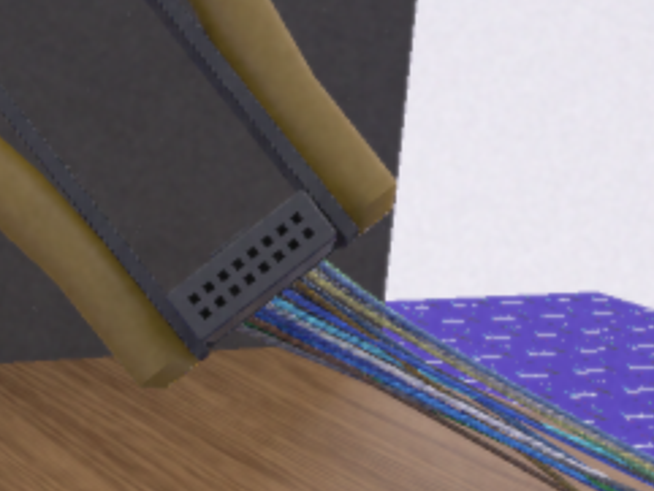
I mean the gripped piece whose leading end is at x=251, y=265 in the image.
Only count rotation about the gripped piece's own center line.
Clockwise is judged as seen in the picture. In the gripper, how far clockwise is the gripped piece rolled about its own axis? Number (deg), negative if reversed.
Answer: 0
